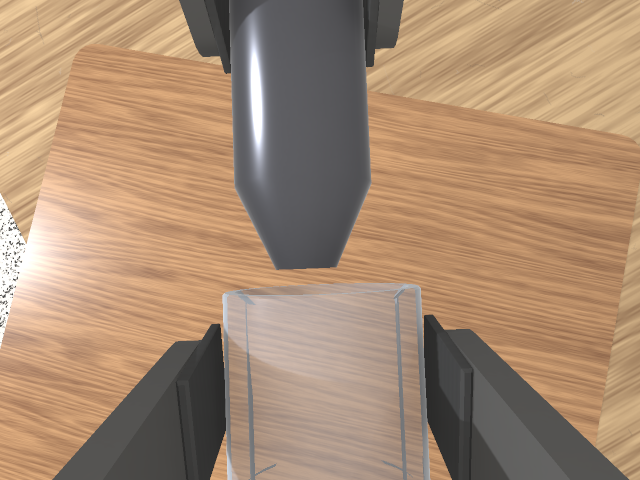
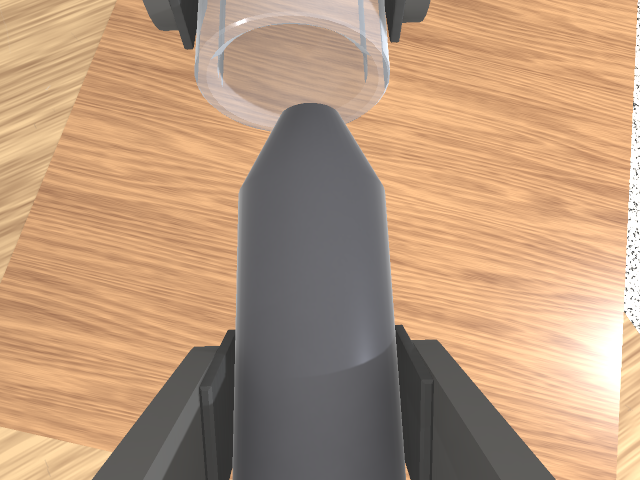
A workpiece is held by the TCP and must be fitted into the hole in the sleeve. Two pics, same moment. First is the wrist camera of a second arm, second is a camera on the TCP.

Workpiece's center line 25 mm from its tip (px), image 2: [312, 234]
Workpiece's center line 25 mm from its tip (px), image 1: [302, 151]
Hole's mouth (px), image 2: [293, 86]

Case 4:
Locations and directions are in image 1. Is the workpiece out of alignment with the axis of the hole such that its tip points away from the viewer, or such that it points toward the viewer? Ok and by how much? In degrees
0°
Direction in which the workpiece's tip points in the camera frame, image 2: [-0.03, -0.96, 0.27]
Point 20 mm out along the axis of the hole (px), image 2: [294, 178]

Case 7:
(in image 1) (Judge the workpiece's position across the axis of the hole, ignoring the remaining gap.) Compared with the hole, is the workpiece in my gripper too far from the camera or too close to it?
It's too far from the camera.

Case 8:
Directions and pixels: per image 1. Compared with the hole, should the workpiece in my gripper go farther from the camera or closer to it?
It should go closer to the camera.
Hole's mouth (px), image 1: [321, 288]
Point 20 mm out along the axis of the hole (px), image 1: [317, 187]

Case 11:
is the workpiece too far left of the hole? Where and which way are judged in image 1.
yes

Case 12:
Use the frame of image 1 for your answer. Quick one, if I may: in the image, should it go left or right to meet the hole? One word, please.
right
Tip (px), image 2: [310, 120]
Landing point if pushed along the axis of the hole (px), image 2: [309, 103]
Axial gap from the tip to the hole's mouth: 4 mm
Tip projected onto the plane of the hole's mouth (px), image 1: [307, 287]
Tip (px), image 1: [306, 268]
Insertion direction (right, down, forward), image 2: [-0.03, -0.96, 0.27]
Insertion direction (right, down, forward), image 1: [0.04, 1.00, -0.05]

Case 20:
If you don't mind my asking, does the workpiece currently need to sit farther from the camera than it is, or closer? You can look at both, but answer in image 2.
closer

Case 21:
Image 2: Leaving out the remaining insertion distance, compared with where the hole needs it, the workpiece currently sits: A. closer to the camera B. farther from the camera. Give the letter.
B
